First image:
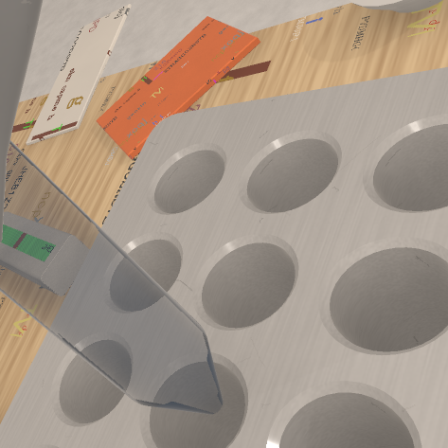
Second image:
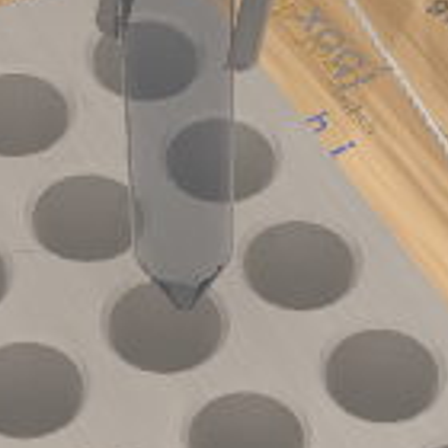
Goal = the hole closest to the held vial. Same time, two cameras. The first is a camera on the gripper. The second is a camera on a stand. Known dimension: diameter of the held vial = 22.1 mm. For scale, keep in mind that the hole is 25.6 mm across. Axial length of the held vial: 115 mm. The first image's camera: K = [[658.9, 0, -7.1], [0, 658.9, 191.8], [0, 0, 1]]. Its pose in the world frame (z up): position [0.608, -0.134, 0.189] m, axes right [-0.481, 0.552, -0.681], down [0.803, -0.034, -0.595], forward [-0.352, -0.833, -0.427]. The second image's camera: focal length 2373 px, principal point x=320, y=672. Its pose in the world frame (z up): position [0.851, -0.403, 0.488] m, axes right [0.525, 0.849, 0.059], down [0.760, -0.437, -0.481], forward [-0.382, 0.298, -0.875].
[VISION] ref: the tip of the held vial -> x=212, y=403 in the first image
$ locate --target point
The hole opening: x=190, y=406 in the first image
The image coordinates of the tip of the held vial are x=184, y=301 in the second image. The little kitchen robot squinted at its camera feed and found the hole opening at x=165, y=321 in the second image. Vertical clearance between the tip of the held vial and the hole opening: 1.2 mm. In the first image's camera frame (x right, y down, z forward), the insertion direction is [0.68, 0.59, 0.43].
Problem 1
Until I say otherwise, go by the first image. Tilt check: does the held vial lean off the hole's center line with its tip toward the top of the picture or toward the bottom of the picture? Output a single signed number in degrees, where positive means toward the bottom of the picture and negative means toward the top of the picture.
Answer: +1

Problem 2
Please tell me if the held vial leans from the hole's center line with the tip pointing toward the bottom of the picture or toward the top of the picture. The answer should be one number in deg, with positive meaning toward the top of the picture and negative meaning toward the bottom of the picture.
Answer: -1

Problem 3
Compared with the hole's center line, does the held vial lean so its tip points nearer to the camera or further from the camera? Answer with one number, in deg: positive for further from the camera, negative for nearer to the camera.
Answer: -1

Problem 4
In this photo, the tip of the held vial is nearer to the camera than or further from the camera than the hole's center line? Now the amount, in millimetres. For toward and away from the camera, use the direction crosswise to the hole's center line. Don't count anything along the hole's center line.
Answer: nearer, 5.0 mm

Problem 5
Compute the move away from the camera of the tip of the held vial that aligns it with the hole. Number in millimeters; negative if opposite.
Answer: +5.0

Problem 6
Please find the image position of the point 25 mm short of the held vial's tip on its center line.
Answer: x=148, y=346

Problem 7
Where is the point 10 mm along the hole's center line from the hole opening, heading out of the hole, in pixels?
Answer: x=166, y=387

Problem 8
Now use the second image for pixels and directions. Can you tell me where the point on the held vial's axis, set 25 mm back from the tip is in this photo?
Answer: x=182, y=228

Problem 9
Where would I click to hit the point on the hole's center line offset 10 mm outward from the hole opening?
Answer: x=165, y=293

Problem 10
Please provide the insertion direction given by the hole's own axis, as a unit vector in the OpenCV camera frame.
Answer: [-0.06, 0.48, 0.87]

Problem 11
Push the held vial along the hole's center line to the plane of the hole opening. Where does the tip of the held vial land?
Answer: x=184, y=304

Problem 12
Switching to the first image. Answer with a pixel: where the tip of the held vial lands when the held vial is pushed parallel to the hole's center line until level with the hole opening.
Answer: x=214, y=405

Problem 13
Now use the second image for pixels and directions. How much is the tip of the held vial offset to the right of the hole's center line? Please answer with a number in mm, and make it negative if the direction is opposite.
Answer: +4.2

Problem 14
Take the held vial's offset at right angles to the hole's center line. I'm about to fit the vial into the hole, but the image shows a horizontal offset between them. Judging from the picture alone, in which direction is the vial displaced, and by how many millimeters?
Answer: Right, 4.2 mm.
